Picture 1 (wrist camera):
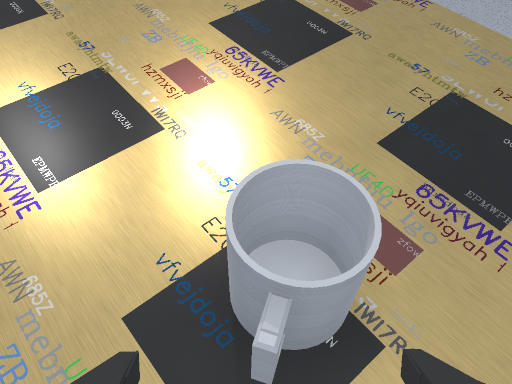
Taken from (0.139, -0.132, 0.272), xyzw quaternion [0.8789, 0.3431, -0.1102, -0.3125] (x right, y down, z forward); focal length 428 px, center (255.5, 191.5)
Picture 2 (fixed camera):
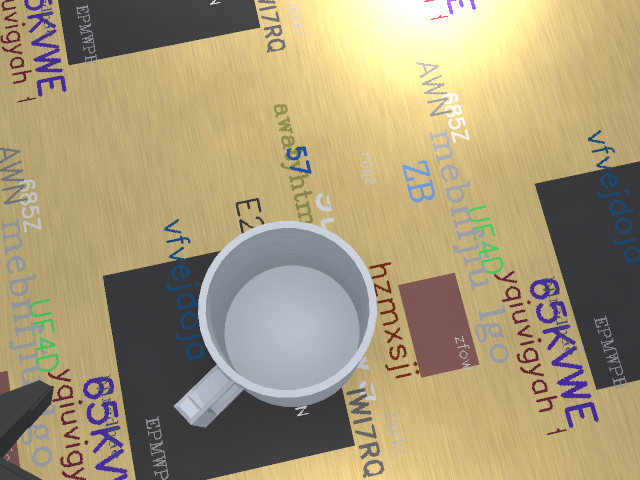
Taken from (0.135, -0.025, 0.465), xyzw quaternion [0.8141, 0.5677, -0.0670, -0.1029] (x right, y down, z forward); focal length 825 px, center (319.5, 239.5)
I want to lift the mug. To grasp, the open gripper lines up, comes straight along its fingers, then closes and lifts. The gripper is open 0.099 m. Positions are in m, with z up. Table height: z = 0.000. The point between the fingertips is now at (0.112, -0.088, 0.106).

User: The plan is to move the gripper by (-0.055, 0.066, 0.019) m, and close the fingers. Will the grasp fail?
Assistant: Yes

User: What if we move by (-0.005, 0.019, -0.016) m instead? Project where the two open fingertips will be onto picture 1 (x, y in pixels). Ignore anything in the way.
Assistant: (174, 333) and (402, 332)

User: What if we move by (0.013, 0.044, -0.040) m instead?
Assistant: (245, 340) and (448, 338)

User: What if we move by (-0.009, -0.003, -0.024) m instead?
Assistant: (130, 372) and (362, 370)
